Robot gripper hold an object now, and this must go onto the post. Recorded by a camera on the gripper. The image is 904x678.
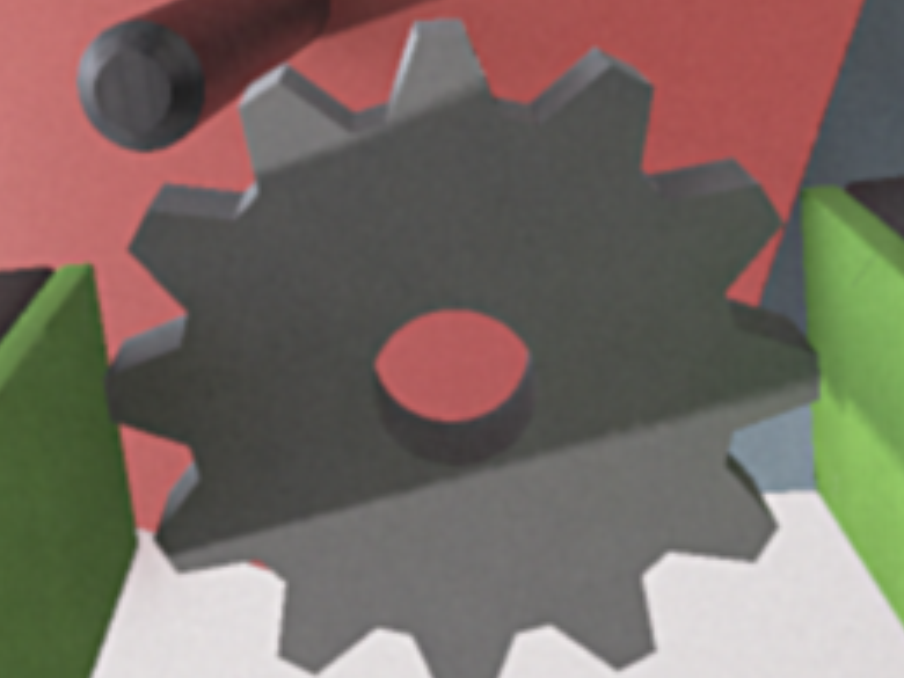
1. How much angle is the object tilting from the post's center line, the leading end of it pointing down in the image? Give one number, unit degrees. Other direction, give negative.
1

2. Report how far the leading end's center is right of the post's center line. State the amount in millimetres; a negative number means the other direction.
24

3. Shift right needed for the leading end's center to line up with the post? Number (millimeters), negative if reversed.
-24

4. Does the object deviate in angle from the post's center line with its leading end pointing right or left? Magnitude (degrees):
left, 8°

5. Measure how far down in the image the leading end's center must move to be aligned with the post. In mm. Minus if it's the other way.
-15

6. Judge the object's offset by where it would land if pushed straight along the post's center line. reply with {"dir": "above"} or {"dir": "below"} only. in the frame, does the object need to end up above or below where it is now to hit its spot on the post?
{"dir": "above"}

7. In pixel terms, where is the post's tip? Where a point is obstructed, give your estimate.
(132,91)

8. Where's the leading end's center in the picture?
(450,348)

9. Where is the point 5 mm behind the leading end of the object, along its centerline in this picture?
(453,375)

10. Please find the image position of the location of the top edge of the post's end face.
(131,51)

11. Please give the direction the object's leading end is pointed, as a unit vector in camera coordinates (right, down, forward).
[0.08, -0.24, 0.97]

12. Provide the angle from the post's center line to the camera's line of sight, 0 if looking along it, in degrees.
21°

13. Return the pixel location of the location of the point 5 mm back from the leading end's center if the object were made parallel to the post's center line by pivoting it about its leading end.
(441,376)

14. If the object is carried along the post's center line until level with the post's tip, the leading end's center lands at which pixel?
(460,317)
